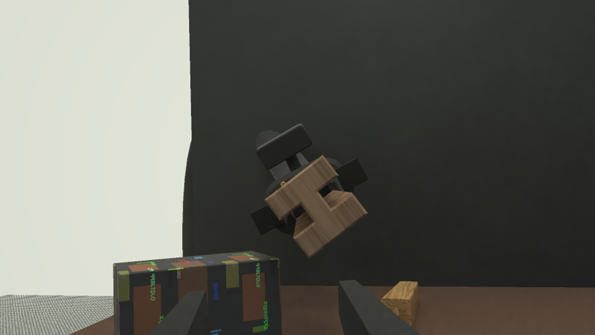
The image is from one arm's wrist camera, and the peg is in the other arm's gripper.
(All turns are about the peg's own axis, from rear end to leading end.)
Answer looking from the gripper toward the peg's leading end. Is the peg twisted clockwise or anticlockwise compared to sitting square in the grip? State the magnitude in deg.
clockwise, 10 degrees

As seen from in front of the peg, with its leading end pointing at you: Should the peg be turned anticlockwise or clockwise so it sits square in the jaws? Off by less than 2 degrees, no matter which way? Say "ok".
clockwise

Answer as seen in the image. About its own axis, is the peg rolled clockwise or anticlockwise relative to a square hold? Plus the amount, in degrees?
anticlockwise, 10 degrees

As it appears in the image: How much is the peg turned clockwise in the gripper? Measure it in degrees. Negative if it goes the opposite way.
-10
